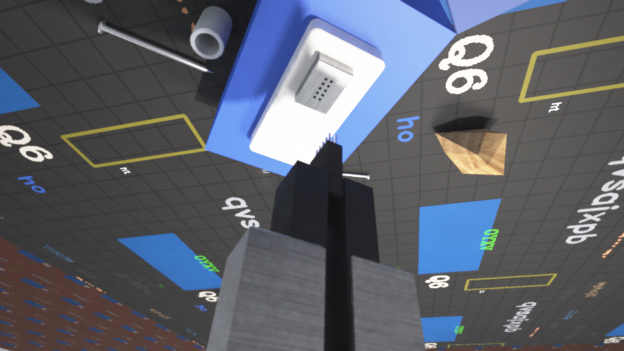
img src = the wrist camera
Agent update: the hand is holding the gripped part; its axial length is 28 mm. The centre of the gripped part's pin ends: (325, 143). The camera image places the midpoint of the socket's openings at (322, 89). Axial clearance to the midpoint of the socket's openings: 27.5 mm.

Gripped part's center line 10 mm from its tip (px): (325, 162)
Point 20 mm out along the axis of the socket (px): (322, 121)
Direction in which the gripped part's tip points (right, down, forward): [0.05, -0.76, 0.65]
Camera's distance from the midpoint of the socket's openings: 14.7 cm
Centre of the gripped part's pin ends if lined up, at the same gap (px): (322, 134)
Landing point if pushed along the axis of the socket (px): (325, 98)
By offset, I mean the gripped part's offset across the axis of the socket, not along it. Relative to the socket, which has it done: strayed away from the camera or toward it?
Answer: away
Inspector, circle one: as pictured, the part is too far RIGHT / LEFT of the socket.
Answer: Right
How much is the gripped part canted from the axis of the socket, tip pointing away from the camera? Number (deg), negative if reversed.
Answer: 1
